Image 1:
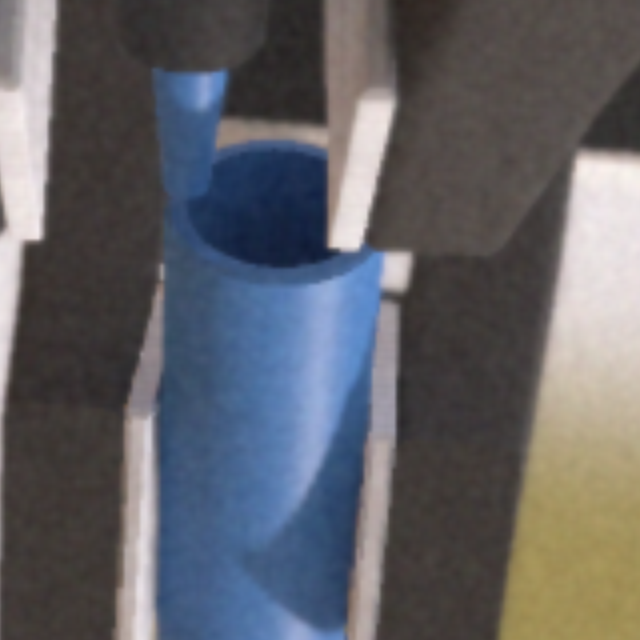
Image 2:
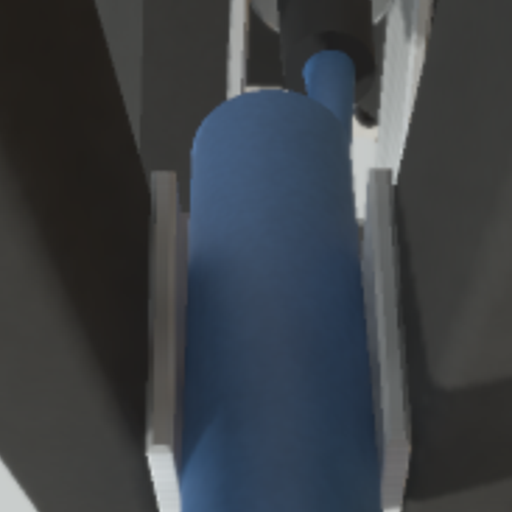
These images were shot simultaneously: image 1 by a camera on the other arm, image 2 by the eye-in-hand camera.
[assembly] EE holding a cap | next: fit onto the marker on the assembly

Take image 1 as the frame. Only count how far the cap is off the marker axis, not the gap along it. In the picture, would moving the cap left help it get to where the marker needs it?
Yes
